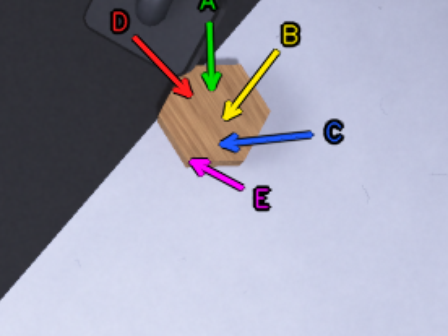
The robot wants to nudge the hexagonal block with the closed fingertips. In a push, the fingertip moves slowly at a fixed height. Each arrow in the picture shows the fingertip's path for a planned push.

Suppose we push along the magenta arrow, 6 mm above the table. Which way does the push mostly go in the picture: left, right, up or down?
left

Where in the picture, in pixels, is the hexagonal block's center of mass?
[212, 117]

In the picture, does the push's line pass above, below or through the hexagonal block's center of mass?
Below it

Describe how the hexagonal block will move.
It slides, and turns clockwise by about 20° (seen from above).
